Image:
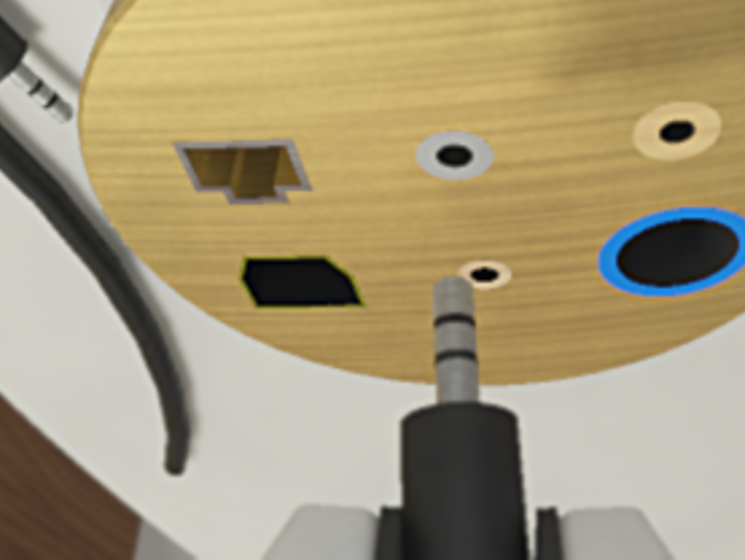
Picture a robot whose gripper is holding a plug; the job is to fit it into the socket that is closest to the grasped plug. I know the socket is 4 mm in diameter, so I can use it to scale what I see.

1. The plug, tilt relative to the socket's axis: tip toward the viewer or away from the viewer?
toward
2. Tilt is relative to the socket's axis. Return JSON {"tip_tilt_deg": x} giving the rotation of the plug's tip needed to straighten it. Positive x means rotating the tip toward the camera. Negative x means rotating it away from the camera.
{"tip_tilt_deg": -2}
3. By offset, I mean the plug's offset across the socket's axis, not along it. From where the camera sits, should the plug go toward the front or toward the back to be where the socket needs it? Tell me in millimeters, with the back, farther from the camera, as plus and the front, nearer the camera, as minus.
+6 mm
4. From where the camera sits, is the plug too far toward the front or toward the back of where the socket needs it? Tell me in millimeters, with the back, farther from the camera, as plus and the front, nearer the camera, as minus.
-6 mm
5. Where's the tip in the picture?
(452, 281)
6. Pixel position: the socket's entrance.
(454, 155)
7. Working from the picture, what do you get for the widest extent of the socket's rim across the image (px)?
38
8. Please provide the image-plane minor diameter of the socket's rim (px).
24
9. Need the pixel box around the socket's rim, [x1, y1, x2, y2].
[435, 143, 473, 167]
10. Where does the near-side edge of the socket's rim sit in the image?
(454, 143)
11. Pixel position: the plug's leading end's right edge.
(466, 281)
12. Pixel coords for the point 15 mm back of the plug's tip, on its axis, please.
(459, 434)
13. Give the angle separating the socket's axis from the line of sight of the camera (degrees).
50
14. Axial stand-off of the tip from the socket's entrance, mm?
20 mm
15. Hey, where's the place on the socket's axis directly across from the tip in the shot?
(450, 316)
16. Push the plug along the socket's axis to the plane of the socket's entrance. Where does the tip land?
(456, 117)
